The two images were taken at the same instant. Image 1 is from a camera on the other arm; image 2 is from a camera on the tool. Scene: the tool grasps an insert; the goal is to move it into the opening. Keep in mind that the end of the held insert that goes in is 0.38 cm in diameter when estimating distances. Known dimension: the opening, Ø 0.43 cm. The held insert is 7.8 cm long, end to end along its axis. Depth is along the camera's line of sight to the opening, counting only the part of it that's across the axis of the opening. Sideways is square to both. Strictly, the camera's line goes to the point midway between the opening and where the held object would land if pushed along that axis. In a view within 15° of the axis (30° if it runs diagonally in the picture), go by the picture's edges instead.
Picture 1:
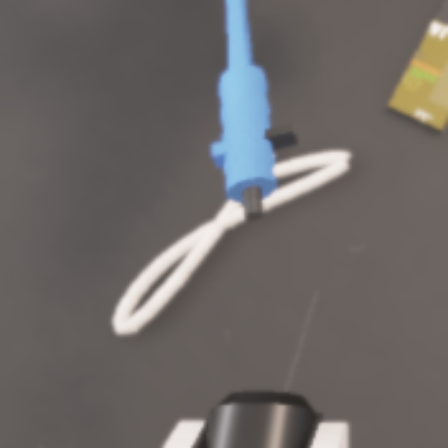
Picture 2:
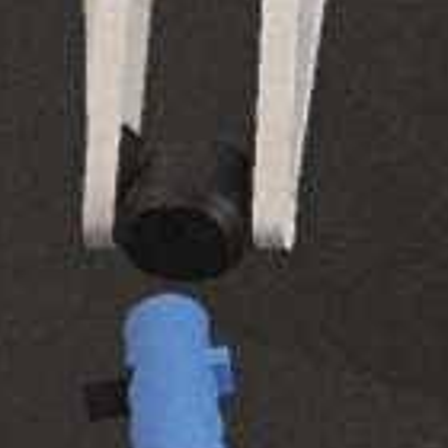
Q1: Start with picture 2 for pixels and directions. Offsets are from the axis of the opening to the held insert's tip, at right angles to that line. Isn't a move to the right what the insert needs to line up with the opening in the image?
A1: No

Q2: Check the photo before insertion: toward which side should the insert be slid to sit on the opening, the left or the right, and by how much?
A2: The left, 3 mm

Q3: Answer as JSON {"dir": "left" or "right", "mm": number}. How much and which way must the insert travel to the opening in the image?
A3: {"dir": "left", "mm": 3}

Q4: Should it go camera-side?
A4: No.

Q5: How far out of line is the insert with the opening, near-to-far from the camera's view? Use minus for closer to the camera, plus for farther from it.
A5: -10 mm

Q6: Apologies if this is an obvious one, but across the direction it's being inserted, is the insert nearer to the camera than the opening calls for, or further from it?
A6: nearer

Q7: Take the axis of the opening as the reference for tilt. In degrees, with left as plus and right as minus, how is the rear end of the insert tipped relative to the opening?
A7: -16°

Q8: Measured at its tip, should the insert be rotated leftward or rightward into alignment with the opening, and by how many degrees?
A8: Rightward, 16°
